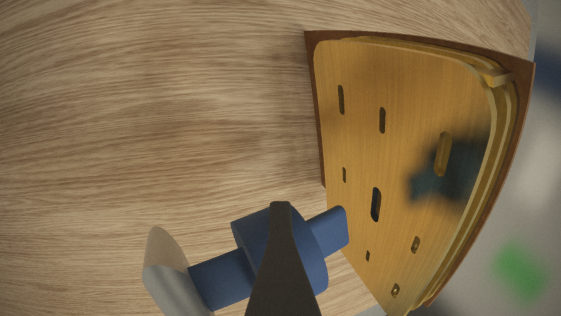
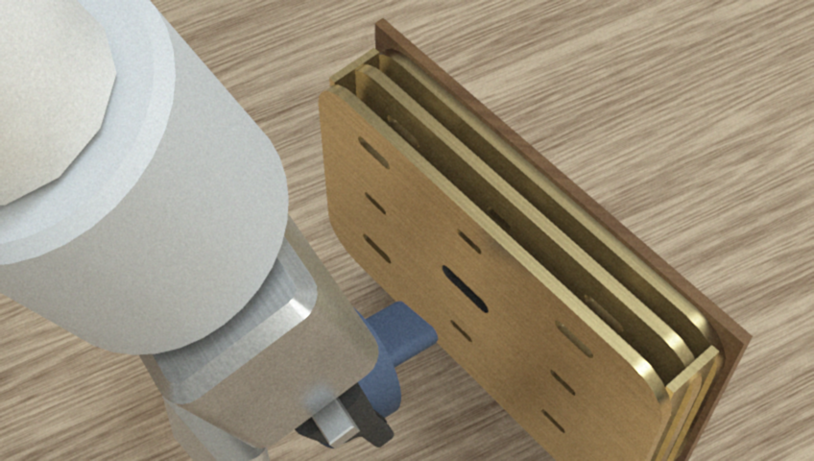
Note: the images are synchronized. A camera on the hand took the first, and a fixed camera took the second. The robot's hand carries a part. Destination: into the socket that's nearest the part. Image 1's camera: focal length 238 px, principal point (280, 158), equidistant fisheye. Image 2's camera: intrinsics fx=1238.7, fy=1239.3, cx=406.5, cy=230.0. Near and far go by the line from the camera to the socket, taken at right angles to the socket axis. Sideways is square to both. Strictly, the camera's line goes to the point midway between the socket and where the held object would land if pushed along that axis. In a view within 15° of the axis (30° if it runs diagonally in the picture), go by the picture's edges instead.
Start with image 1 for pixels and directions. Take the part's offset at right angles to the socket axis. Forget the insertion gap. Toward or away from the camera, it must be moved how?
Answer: Away from the camera
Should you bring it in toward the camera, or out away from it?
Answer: Out away from it
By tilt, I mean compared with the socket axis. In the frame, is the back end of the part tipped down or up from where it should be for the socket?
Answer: down
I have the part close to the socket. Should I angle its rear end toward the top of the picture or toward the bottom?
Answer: Top
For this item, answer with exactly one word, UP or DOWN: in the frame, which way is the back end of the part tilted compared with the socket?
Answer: DOWN
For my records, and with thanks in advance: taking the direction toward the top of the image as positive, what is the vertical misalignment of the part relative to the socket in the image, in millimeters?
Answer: -1.9 mm
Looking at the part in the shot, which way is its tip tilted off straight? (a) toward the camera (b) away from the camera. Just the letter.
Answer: b
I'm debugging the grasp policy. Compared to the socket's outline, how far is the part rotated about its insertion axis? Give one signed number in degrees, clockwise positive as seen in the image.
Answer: -17°
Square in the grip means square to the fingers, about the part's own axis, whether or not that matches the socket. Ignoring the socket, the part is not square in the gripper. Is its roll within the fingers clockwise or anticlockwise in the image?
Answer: Anticlockwise
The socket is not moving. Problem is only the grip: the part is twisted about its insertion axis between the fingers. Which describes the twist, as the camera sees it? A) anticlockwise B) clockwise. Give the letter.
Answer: A
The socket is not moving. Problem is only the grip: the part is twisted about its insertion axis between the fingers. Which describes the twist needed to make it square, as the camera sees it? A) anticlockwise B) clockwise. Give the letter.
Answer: B
